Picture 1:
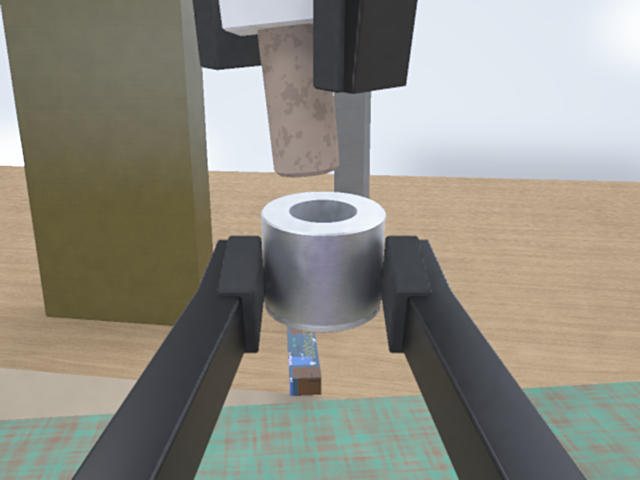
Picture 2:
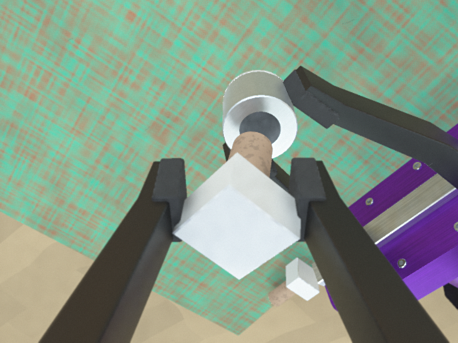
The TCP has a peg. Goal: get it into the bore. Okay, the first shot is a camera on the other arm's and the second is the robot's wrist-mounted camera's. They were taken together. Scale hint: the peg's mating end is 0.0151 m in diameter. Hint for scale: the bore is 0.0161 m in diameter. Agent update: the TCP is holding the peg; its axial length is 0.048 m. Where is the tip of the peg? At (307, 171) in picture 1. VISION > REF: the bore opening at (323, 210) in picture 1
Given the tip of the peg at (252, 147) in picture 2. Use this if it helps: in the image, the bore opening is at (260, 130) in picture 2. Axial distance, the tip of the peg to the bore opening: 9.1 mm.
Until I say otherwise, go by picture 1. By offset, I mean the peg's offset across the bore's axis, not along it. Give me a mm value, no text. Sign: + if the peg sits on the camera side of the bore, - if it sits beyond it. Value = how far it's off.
-1.0
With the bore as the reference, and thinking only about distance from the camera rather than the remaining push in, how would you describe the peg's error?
Further from the camera than the target
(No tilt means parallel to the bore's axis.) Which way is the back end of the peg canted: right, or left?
It's canted left.
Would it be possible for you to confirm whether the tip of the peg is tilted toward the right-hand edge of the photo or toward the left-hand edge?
It is tilted toward the right-hand edge.
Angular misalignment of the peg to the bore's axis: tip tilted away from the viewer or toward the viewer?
Toward
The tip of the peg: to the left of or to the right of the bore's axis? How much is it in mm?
3.7 mm left
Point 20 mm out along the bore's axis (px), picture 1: (323, 125)
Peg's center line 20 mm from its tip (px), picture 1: (297, 82)
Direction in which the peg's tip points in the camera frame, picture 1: [0.10, 0.95, 0.28]
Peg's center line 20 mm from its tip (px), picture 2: (246, 179)
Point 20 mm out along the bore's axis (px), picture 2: (263, 159)
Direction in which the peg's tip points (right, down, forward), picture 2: [0.16, -0.58, 0.80]
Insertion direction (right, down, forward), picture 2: [0.01, -0.59, 0.81]
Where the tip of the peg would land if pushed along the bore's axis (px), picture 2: (251, 135)
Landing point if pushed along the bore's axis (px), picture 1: (307, 209)
